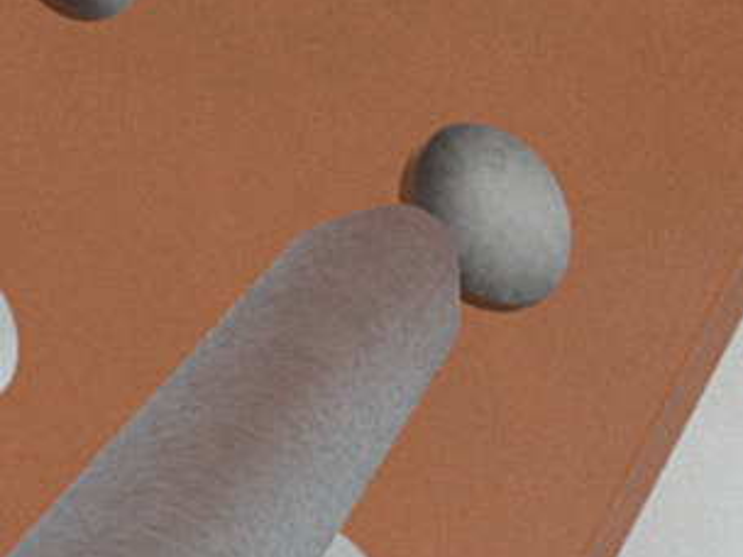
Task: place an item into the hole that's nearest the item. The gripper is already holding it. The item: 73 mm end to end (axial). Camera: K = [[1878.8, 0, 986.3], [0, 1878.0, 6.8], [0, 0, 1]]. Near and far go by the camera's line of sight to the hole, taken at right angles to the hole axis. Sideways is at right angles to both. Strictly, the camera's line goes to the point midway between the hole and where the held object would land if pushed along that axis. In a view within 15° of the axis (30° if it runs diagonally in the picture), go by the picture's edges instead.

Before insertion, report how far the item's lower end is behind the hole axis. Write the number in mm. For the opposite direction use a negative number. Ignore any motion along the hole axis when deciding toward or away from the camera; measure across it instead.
-5
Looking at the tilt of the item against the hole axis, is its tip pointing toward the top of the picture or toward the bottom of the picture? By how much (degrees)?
Up, 11 degrees
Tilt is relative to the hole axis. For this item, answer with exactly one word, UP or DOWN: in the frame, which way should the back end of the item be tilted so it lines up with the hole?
UP
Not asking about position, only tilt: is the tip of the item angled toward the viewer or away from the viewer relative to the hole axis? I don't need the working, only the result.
Away
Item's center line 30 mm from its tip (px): (224, 492)
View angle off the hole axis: 41 degrees
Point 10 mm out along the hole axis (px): (400, 267)
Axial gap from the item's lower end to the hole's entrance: 15 mm
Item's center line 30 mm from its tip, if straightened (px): (42, 467)
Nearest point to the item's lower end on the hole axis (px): (356, 293)
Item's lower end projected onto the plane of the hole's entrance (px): (523, 186)
